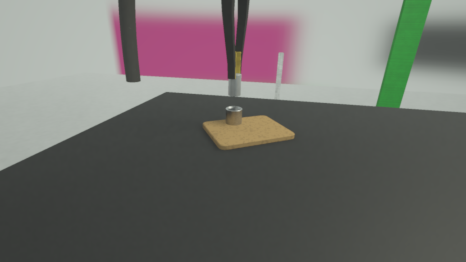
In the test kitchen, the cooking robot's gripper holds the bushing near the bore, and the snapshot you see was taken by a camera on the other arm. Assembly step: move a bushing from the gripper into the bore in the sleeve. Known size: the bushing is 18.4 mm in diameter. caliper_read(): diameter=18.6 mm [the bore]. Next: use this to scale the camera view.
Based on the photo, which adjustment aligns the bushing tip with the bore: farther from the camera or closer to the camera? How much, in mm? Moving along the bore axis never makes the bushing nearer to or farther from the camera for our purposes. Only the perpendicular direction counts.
Can't tell exactly from this view: probably between 7.0 mm closer and 15.0 mm farther. I'd look again from closer, or from another side.
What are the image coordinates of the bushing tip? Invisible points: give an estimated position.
(234, 94)
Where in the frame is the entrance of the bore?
(234, 108)
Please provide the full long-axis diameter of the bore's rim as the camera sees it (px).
12
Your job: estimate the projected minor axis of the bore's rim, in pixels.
4
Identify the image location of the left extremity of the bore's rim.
(227, 108)
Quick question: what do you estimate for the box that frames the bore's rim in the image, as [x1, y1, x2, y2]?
[227, 106, 240, 110]
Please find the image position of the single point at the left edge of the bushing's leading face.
(228, 94)
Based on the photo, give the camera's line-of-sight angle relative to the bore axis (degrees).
73
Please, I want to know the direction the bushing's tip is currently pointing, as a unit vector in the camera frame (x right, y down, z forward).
[-0.02, 0.93, 0.36]
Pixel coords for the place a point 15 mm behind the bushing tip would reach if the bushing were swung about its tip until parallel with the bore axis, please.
(234, 84)
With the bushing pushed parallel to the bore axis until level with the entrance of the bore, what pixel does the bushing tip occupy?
(234, 108)
